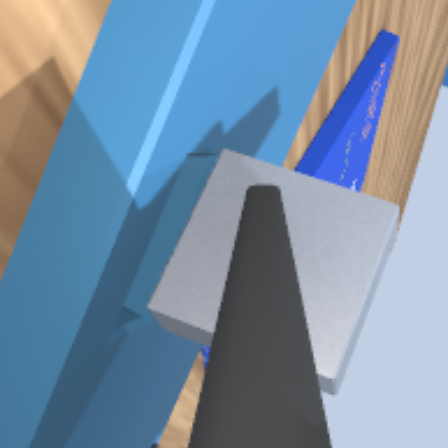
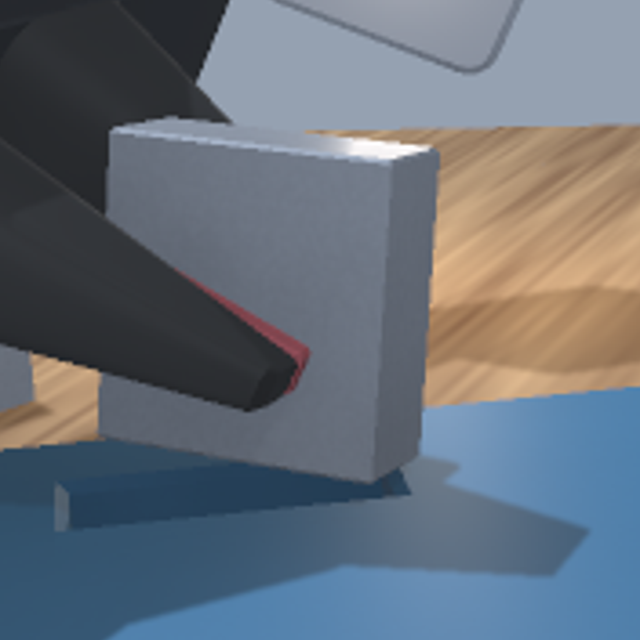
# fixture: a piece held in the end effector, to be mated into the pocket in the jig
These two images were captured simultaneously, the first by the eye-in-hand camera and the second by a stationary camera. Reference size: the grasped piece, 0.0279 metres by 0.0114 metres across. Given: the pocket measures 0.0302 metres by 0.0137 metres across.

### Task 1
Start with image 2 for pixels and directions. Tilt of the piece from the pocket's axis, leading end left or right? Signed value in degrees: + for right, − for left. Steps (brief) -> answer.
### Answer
Leading end at (257, 448)
20 mm back along its center line: (269, 238)
If it were straight, that would be at (240, 240)
The difference has a component of 29.2 px right
At about 10.91 px/mm, that's 29.2 / 10.91 = 2.7 mm
Its rear end leans asin(2.7 / 20) = 8° that way, so its leading end points left
So: -8
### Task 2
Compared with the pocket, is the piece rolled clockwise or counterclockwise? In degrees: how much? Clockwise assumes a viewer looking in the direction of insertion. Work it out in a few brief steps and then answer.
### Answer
Across its leading end, its midline runs from (126, 425) to (396, 472)
Matched to the pocket, that would run from (107, 444) to (406, 453)
So it's rolled about 30° clockwise
So: 30 deg clockwise
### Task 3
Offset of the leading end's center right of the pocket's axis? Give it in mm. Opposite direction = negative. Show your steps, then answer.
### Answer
Leading end at (257, 448), pocket at (228, 487)
Gap along the axis ≈ 3.5 mm
Pushed straight in, it lands at (261, 484)
Its miss has a component of 32.3 px right
Scale that way ≈ 10.7 px/mm
Offset = 32.3 / 10.7 = 3.0 mm
So: 3.0
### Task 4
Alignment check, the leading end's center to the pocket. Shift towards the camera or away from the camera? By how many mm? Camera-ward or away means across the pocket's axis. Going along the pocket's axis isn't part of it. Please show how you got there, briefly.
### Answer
Image 2: leading end at (257, 448), pocket at (228, 487)
Image 1: leading end at (191, 238), pocket at (166, 245)
Let g be the gap along the axis, d the offset away from image 2's camera, and s the offset to the right in image 2
s ≈ 3.0 mm
In image 2 it looks 3.4 mm out along the axis: 0.96 g + 0.29 d = 3.4
In image 1 it looks 3.1 mm out along the axis: 0.96 g - 0.28 d - 0.07 s = 3.1
Solving: g = 3.5 mm, d = 0.2 mm
So: 0.2 mm towards
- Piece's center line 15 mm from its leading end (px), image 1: (279, 269)
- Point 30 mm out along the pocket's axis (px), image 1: (333, 333)
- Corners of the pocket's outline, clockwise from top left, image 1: (187, 160), (217, 158), (147, 319), (111, 337)
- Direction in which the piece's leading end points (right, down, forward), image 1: [-0.92, -0.31, 0.25]
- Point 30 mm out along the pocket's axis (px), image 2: (201, 173)
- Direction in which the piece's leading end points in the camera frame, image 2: [-0.06, 0.98, 0.18]
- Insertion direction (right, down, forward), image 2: [0.07, 0.98, 0.21]
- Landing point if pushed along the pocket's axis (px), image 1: (173, 228)
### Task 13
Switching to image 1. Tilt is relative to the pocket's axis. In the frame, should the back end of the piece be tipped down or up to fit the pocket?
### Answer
down
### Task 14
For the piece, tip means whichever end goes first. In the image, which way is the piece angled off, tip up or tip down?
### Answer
Tip down
